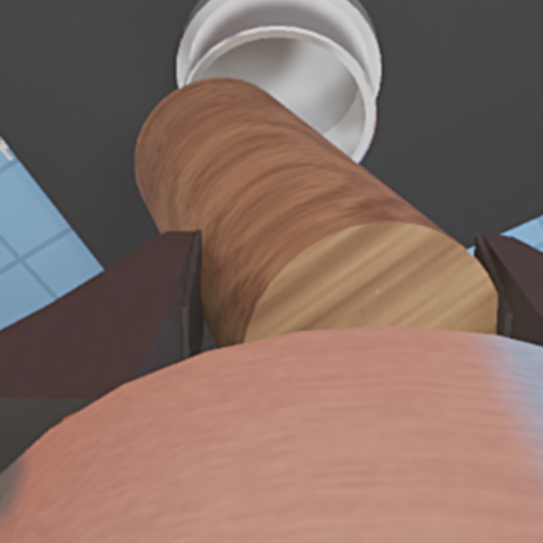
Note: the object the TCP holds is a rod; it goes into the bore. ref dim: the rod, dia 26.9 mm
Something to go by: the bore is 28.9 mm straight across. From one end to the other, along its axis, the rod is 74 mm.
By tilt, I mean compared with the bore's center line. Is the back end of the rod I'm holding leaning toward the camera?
Yes.

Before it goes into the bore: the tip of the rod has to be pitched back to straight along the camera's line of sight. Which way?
Toward the lens

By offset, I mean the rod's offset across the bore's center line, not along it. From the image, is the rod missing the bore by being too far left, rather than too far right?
Yes

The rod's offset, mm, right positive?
-9 mm

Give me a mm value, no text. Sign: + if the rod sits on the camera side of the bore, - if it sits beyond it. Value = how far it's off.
-4

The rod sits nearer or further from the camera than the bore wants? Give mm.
Further, 4 mm.

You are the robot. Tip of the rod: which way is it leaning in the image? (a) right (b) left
b

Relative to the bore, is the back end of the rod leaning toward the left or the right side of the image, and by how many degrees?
Toward the right side, 14 degrees
